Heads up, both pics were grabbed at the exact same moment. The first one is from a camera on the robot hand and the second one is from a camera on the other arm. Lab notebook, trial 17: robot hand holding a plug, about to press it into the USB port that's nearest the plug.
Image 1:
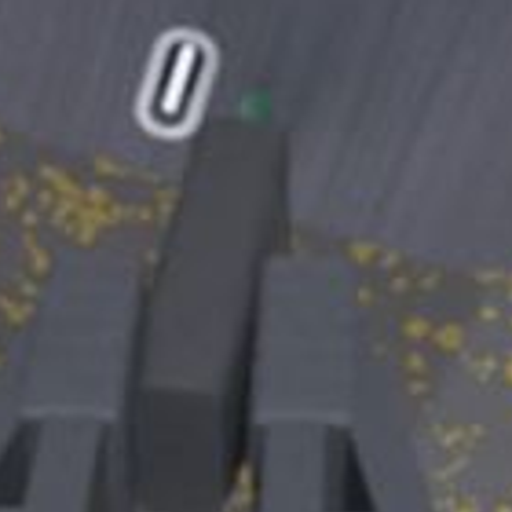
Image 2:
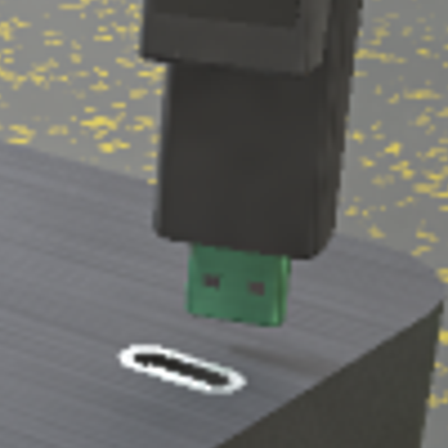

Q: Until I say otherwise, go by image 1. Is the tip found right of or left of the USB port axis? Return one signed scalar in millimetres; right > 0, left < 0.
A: 7

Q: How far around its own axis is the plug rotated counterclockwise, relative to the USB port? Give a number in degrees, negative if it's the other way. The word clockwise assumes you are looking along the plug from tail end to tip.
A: 17

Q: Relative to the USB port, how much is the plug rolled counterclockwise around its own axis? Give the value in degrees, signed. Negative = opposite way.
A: 17

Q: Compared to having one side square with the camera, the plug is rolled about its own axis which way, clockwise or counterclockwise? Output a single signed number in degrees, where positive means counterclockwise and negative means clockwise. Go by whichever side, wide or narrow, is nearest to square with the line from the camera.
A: 11

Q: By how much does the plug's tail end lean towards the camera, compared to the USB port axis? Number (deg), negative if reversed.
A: 1

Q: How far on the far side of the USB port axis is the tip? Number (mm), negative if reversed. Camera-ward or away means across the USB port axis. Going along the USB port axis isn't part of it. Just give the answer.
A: 1

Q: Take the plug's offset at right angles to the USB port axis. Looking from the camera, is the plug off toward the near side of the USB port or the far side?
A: Far side

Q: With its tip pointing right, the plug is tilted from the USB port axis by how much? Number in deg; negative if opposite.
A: 0

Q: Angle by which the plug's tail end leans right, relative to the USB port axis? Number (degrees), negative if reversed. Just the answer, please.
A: 0
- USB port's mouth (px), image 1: (176, 84)
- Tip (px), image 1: (258, 133)
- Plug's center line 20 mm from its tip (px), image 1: (215, 308)
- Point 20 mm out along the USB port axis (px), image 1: (121, 253)
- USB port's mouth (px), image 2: (181, 369)
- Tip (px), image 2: (234, 317)
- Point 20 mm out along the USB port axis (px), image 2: (205, 131)
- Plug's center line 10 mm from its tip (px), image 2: (245, 201)
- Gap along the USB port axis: 2 mm
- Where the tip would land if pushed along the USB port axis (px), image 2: (231, 343)
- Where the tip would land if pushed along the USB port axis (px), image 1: (263, 115)

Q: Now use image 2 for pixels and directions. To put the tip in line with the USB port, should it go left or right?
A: Left

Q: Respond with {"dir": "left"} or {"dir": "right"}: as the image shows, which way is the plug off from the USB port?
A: {"dir": "right"}
